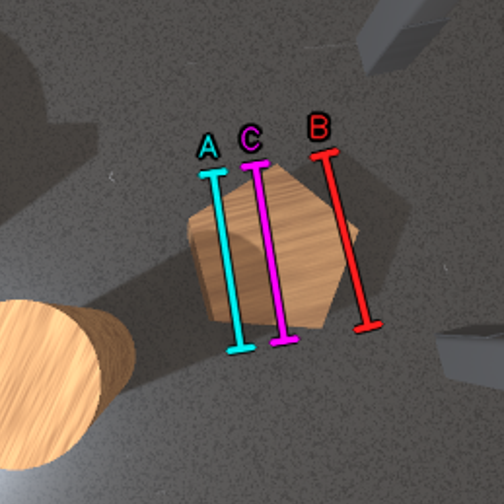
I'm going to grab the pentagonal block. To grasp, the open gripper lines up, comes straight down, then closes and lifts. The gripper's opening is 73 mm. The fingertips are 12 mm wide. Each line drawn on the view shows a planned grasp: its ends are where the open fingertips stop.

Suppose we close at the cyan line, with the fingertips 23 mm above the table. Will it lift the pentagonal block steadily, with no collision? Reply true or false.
true
